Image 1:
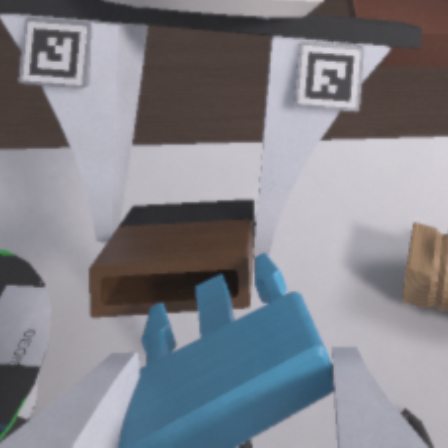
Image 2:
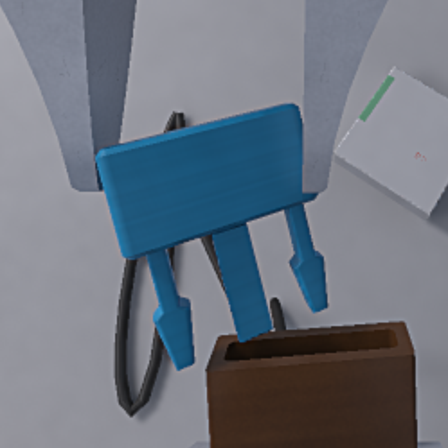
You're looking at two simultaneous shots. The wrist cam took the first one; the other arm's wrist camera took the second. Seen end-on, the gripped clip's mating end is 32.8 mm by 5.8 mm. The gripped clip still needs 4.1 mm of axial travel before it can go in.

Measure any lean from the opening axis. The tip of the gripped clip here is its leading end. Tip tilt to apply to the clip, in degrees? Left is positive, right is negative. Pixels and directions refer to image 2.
+11°
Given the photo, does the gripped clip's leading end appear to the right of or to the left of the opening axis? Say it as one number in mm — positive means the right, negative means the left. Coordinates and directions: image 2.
-11.1
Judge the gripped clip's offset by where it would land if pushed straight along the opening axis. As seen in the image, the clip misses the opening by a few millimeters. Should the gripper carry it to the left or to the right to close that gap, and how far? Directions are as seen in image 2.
To the right, 11.1 mm
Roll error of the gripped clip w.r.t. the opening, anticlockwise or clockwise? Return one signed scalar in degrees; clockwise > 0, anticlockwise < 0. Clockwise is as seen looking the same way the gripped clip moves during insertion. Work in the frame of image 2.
-18
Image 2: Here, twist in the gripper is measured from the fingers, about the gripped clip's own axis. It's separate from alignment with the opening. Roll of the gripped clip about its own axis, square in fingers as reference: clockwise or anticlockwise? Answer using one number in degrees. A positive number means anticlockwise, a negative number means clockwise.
+18
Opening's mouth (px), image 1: (169, 287)
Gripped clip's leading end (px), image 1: (212, 290)
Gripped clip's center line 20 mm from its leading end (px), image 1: (220, 341)
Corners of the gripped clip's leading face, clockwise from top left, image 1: (148, 308), (265, 251), (273, 273), (157, 331)
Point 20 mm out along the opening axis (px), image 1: (151, 338)
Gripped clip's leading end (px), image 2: (254, 331)
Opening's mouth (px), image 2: (312, 344)
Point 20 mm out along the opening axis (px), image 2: (308, 246)
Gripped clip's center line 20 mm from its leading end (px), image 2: (230, 234)
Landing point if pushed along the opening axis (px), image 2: (255, 351)
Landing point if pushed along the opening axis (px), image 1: (214, 281)
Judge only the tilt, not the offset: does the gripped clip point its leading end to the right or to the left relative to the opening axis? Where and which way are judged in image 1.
Left
